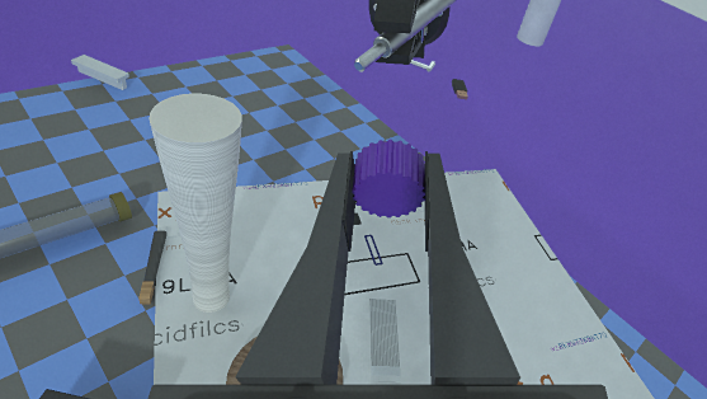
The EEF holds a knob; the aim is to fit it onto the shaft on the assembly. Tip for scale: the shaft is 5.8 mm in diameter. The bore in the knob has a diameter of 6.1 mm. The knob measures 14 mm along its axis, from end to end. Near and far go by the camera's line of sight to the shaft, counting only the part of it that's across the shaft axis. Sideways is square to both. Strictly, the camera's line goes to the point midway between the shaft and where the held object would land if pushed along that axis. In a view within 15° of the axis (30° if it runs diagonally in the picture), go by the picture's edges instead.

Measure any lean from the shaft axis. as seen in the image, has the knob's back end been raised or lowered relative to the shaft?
it's been lowered.
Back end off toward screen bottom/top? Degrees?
Toward screen bottom, 26.5°
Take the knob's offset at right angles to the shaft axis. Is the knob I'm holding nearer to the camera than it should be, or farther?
It's nearer than it should be.
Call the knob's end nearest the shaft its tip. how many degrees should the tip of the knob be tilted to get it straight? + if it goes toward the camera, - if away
+13.1°
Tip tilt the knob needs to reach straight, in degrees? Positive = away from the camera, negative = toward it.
-13.1°
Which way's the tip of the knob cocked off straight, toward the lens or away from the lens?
Away
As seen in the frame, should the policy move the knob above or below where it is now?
Above
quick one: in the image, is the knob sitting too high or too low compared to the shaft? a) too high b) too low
b
